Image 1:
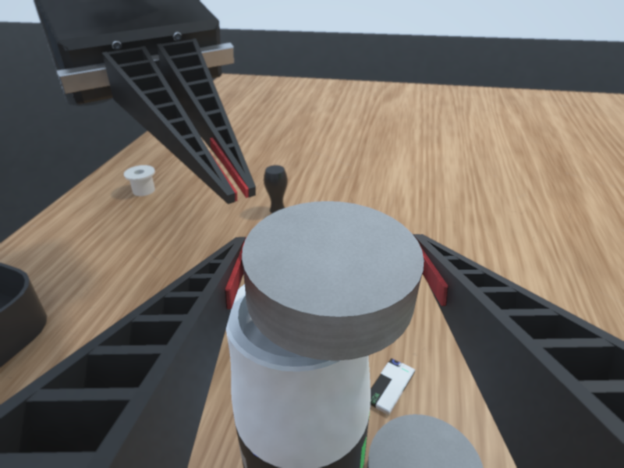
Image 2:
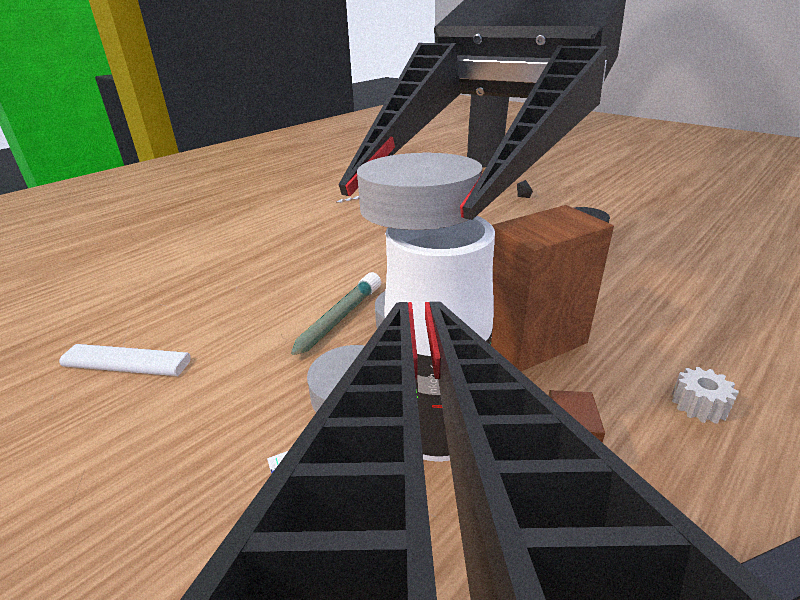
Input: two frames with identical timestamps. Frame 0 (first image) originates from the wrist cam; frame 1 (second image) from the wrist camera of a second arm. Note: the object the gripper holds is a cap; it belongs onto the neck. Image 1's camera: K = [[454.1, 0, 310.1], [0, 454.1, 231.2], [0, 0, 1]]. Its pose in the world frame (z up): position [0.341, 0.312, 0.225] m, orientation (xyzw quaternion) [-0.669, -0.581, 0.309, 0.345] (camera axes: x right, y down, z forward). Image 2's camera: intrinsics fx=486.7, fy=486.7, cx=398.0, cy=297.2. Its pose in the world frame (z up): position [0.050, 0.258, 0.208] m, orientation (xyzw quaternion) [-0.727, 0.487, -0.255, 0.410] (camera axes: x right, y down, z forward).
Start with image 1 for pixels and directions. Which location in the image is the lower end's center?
(329, 292)
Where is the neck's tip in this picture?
(298, 309)
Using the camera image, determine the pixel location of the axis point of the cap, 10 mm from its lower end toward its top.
(331, 268)
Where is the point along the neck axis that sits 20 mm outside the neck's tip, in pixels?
(296, 261)
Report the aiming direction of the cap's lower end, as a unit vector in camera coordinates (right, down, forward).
[-0.02, 0.80, 0.59]
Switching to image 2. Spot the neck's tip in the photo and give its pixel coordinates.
(439, 229)
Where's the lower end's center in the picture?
(420, 207)
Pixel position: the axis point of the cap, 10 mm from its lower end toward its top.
(419, 185)
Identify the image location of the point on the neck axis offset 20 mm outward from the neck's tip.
(440, 184)
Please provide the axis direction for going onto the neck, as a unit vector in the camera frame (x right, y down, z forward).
[0.03, 0.85, 0.53]
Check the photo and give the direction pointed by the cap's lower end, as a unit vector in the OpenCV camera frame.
[0.04, 0.87, 0.50]
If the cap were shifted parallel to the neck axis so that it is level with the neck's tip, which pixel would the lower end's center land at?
(420, 224)
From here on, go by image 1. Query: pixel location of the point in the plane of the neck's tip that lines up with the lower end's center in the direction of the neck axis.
(329, 310)
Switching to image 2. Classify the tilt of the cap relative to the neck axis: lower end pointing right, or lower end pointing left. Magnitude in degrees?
0.8 degrees right
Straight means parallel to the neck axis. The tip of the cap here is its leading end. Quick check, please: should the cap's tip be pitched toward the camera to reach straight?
No
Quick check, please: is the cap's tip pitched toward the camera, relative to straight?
Yes
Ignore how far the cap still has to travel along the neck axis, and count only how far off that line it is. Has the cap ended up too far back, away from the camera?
Yes
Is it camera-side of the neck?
No.
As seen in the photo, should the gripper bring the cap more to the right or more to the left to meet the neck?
It should bring it more to the right.
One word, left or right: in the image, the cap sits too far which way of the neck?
left
